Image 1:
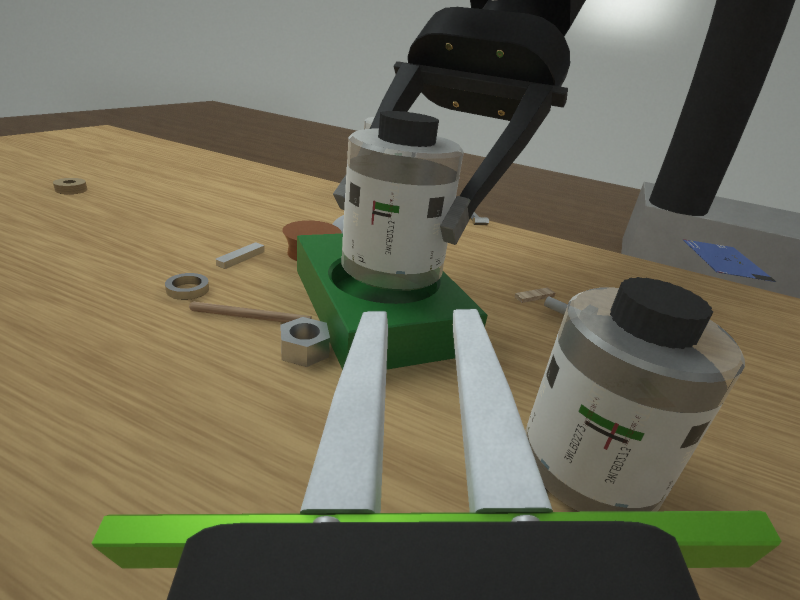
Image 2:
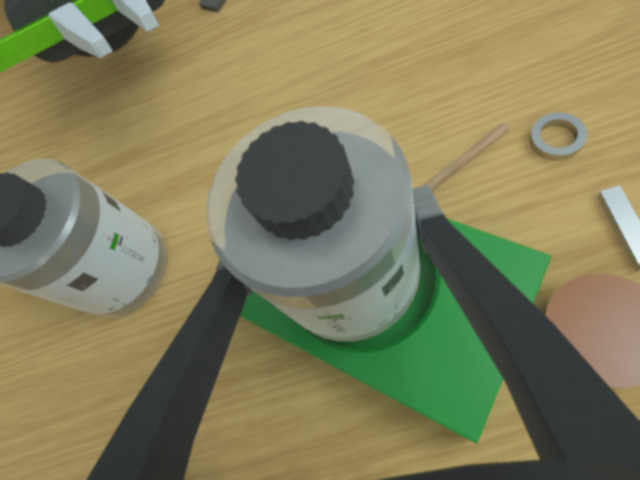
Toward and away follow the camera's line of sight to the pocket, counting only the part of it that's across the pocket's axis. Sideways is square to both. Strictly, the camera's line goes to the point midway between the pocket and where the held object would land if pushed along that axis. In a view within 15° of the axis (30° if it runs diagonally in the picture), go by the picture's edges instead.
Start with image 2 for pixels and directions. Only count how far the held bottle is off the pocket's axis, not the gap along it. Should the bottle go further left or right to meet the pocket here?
right
